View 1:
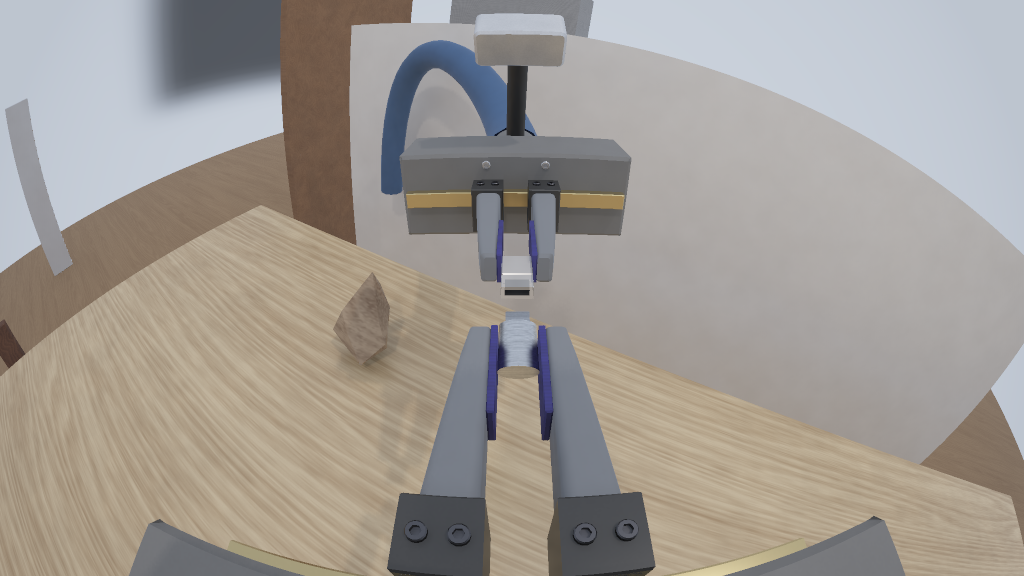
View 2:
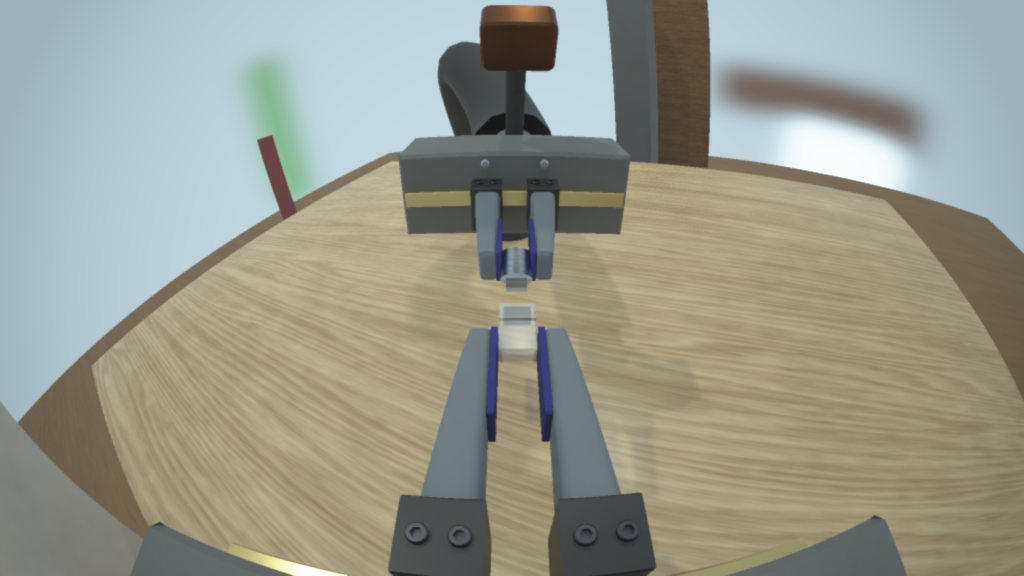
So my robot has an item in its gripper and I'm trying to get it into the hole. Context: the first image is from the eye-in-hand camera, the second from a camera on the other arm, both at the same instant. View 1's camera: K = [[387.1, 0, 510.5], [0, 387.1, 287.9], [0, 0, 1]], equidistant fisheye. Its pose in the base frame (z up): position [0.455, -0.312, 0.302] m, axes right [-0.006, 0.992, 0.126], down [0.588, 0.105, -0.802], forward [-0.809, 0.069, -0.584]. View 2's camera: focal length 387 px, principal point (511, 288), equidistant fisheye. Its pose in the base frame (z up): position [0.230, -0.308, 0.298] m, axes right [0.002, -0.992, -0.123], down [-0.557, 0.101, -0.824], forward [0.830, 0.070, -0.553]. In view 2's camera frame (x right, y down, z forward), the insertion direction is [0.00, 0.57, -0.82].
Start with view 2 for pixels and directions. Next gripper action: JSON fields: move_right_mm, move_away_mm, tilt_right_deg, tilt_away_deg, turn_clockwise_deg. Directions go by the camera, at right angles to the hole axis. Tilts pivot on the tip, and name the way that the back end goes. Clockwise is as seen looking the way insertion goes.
{"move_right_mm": 0.0, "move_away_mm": 0.0, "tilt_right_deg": 0, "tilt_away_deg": 0, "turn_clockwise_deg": 0}
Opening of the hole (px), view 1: (517, 292)
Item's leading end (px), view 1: (517, 312)
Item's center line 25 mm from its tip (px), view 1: (518, 364)
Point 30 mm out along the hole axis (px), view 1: (518, 348)
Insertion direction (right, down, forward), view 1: [0.00, -0.57, 0.82]
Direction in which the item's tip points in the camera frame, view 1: [0.00, -0.57, 0.82]
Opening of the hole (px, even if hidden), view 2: (517, 309)
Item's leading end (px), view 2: (516, 289)
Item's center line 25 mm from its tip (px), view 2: (515, 256)
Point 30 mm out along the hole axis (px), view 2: (516, 265)
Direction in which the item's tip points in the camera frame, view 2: [0.00, 0.57, -0.82]
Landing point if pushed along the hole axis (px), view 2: (517, 309)
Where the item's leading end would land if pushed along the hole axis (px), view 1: (517, 292)
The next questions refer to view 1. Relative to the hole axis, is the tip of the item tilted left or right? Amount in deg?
0 degrees
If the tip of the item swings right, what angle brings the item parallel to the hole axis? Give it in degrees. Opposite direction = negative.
0
